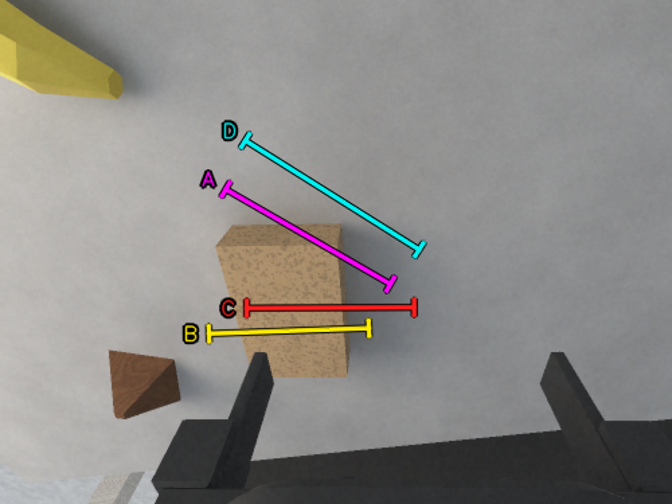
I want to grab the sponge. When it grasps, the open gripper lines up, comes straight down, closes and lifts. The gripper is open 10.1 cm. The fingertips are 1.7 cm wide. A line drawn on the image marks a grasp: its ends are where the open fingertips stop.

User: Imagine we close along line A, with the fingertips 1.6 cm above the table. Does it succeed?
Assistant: No
